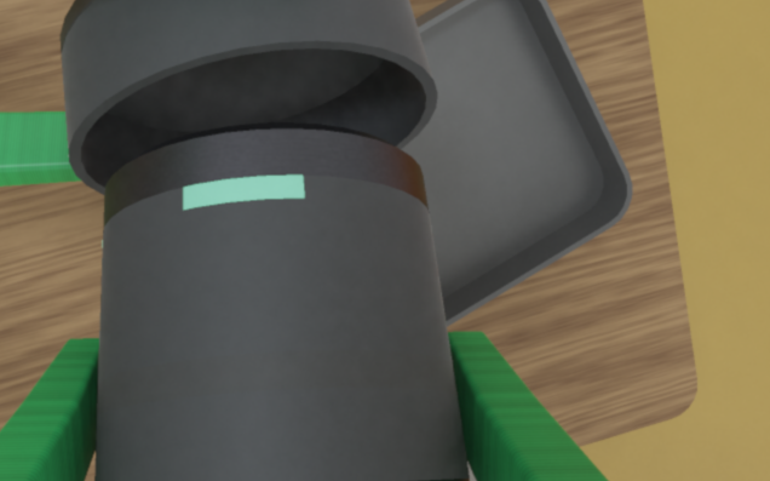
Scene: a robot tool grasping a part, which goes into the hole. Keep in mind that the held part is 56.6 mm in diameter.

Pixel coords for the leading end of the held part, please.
(263, 184)

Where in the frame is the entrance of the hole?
(256, 141)

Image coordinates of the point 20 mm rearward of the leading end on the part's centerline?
(270, 294)

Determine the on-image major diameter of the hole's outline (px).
349

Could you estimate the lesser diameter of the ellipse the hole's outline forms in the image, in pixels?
145

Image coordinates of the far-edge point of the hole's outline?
(267, 198)

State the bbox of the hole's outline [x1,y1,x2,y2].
[80, 48, 425, 205]

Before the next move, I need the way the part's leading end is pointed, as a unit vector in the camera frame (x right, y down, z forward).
[-0.05, -0.90, 0.43]

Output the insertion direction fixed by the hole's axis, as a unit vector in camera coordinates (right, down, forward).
[-0.17, -0.89, 0.43]

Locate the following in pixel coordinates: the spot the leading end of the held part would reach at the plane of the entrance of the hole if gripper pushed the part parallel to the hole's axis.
(254, 138)

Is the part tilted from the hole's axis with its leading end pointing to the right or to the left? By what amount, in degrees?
7° right

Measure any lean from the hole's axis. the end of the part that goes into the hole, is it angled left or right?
right

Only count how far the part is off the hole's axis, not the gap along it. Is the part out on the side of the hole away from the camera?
No

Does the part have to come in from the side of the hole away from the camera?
No
